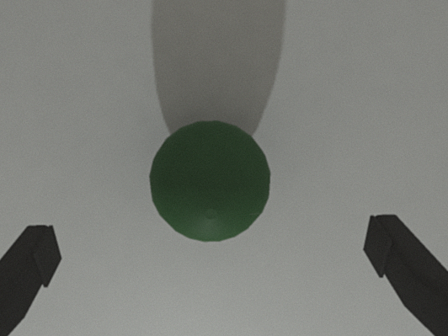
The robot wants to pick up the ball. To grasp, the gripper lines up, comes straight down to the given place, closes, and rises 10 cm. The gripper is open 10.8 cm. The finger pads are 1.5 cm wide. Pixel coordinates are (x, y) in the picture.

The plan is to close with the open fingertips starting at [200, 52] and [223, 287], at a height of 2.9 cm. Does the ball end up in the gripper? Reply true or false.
true
